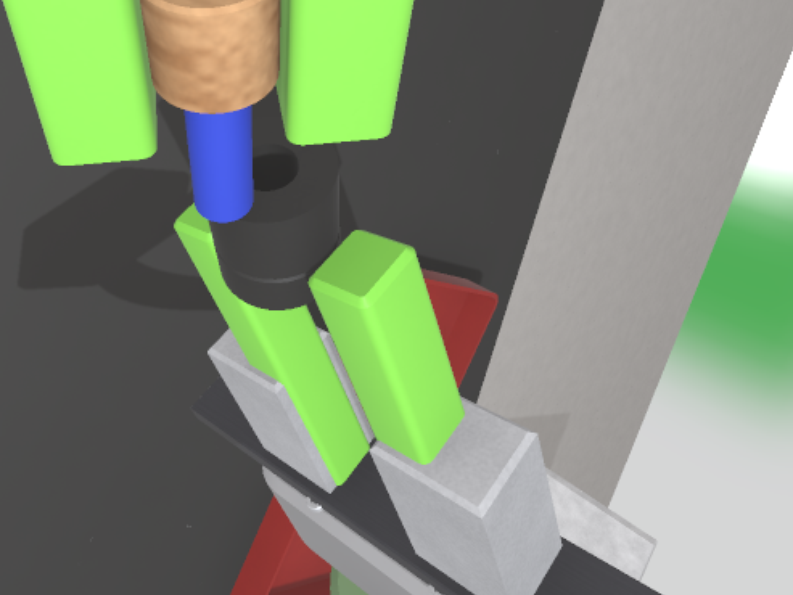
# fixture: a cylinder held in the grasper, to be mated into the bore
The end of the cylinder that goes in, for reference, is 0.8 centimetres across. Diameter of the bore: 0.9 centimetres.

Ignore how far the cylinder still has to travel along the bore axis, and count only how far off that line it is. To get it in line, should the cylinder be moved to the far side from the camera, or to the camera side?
To the far side from the camera, 6 mm.

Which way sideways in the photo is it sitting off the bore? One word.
left

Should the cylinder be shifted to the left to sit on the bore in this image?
No

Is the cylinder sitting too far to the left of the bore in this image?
Yes

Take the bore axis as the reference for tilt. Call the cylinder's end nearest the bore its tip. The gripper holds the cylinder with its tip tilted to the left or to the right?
The tip is tilted to the left.

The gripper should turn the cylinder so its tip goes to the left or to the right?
So the tip goes to the right.
